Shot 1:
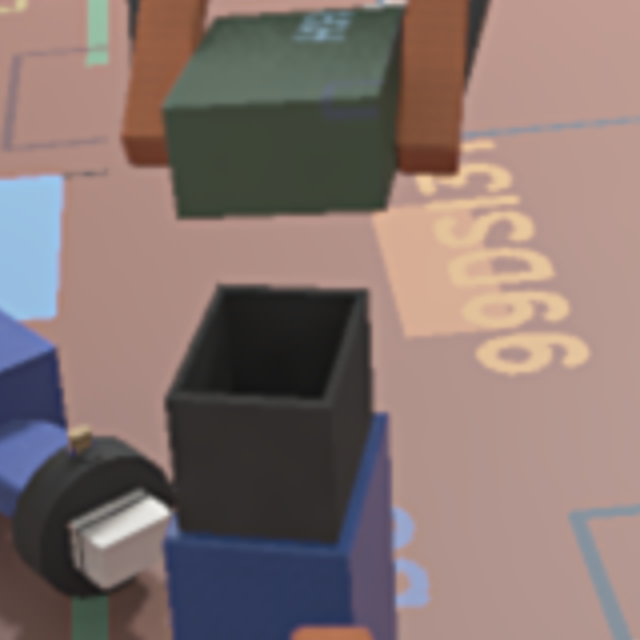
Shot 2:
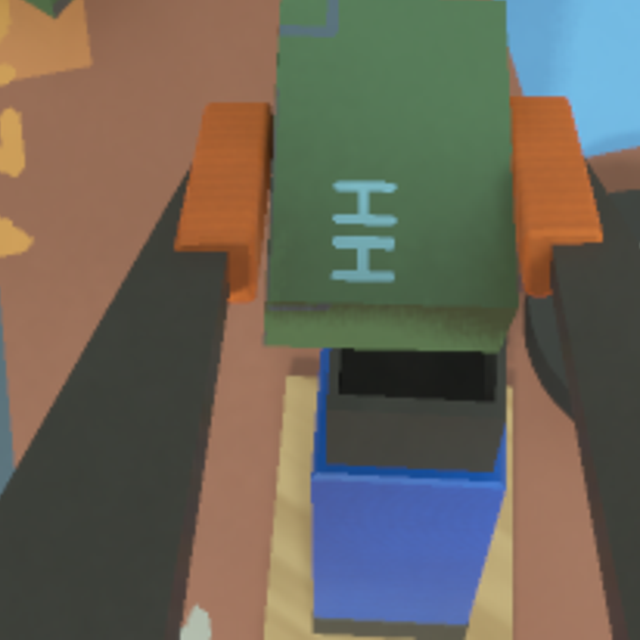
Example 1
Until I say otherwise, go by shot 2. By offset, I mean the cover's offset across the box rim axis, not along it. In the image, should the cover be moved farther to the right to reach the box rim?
Yes

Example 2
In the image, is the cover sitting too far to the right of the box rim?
No

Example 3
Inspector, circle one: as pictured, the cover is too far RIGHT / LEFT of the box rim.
Left

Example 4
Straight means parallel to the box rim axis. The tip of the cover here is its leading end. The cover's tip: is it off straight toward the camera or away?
Away, by 2.7°.

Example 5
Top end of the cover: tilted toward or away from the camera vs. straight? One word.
toward

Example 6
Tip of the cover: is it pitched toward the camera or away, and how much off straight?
Away, 2.7°

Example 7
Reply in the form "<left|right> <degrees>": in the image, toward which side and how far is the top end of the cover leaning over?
right 3.3

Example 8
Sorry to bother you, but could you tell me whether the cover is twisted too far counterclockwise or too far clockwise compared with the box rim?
Counterclockwise
